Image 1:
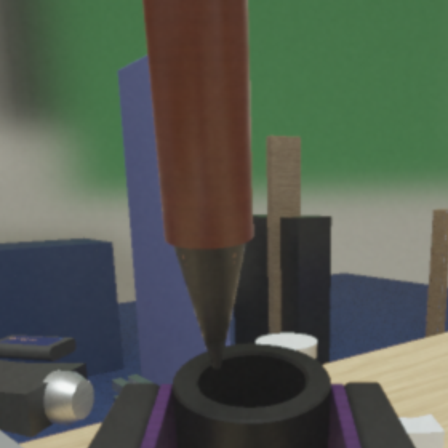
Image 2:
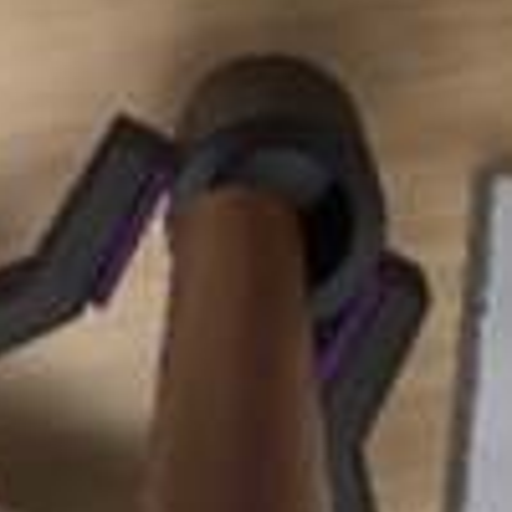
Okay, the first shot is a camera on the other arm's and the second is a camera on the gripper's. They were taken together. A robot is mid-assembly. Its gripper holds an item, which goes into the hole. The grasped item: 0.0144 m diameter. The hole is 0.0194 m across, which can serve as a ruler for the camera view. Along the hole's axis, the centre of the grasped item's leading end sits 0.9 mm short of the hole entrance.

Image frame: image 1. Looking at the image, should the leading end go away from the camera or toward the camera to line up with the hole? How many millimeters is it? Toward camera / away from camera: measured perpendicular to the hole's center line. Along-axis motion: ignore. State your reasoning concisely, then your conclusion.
Image 1: leading end at (216, 367), hole at (251, 376)
Image 2: leading end at (238, 192), hole at (276, 226)
Let g be the gap along the axis, d the offset away from image 1's camera, and s the offset to the right in image 1
s ≈ -6.2 mm
In image 1 it looks 1.8 mm out along the axis: 0.87 g + 0.49 d + 0.02 s = 1.8
In image 2 it looks -4.6 mm out along the axis: 0.28 g - 0.84 d + 0.47 s = -4.6
Solving: g = 0.9 mm, d = 2.3 mm
Answer: 2.3 mm toward
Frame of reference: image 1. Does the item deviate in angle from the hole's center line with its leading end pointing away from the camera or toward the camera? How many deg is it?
0 degrees
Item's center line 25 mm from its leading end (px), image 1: (208, 231)
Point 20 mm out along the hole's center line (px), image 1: (249, 269)
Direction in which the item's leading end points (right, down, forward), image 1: [0.02, 0.91, 0.42]
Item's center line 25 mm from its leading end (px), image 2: (238, 250)
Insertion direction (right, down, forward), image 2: [-0.01, -0.41, 0.91]
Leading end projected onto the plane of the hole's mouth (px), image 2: (238, 190)
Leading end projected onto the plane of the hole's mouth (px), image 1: (216, 371)
